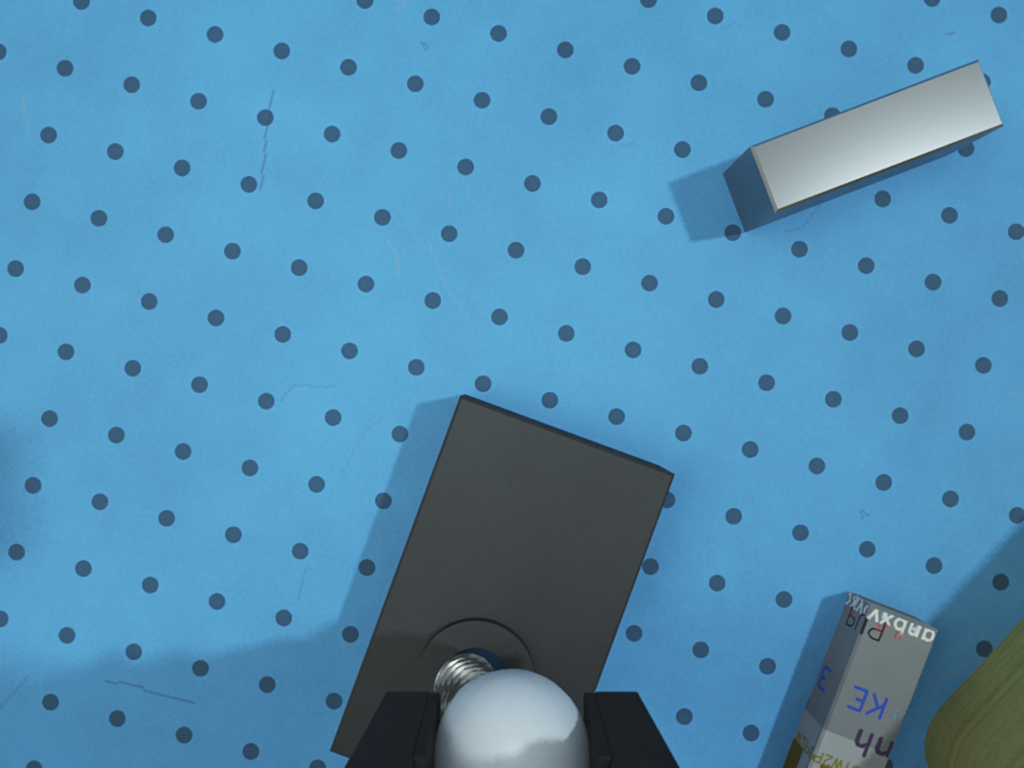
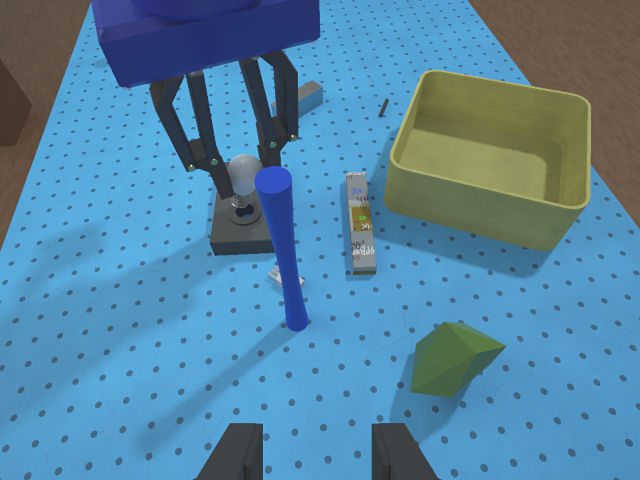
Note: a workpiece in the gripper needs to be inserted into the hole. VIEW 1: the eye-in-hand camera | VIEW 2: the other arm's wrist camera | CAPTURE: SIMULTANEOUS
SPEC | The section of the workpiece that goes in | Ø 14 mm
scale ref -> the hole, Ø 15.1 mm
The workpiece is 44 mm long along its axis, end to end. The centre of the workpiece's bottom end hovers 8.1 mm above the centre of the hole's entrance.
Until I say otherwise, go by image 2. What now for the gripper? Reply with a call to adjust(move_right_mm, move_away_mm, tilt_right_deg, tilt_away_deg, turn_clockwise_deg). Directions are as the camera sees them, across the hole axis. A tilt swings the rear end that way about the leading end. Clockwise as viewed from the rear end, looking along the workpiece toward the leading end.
adjust(2.4, -2.6, -20, -2, 0)
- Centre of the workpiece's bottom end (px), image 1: (463, 683)
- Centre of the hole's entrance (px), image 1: (475, 680)
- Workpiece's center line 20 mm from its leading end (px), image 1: (492, 725)
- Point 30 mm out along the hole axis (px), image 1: (466, 750)
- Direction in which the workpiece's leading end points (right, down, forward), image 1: [-0.34, 0.01, 0.94]
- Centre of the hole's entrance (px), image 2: (244, 210)
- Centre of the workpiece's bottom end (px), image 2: (239, 202)
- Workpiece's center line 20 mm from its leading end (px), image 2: (243, 183)
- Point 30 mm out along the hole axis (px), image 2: (237, 185)
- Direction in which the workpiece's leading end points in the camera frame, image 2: [-0.28, 0.67, 0.68]
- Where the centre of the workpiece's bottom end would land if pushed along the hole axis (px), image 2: (241, 209)
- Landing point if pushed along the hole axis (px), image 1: (466, 668)
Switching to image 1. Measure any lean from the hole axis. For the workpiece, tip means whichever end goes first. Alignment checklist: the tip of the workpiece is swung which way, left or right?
left
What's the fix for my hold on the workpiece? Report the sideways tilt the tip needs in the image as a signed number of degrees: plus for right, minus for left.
20°
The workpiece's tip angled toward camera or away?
away
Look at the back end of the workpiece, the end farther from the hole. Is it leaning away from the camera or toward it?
Toward it
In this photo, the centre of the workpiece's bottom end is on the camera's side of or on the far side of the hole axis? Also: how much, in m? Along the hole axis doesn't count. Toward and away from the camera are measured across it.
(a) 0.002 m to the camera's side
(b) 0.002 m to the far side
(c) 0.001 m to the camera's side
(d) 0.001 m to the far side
a
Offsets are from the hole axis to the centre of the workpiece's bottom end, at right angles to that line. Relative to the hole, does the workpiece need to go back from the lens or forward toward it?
Back from the lens, 2 mm.
